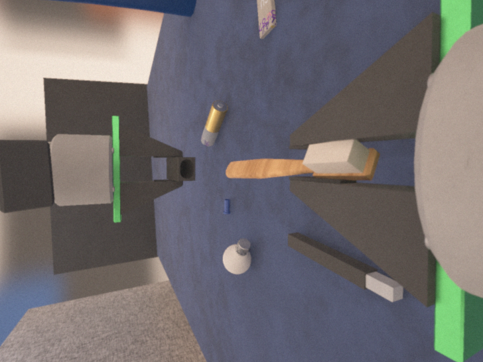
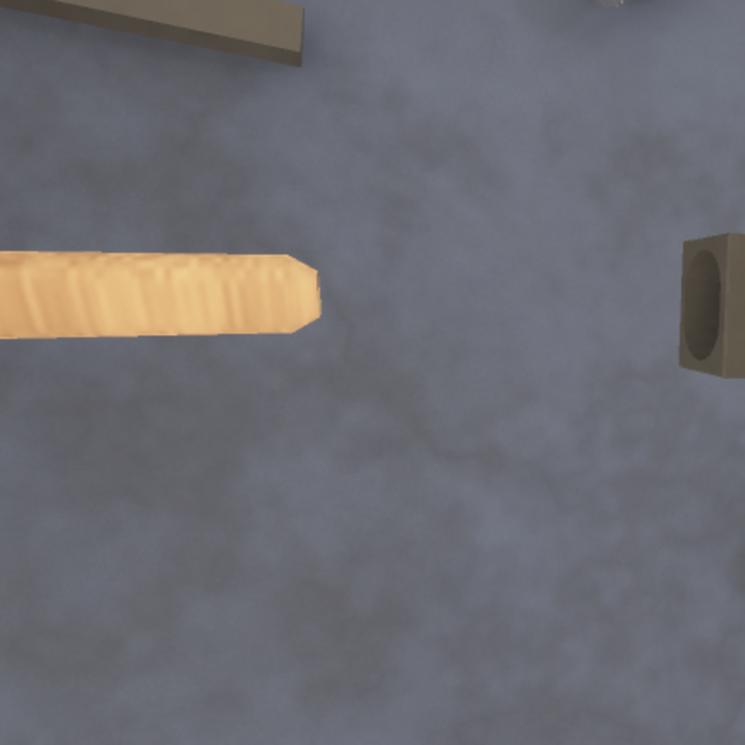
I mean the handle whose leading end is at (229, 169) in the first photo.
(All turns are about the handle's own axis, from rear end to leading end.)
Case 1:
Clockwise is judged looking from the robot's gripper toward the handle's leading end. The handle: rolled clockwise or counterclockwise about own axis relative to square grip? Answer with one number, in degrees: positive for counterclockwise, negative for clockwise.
-27.3
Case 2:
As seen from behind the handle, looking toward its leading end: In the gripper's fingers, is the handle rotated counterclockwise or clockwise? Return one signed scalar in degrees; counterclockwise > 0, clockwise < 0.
-27.3
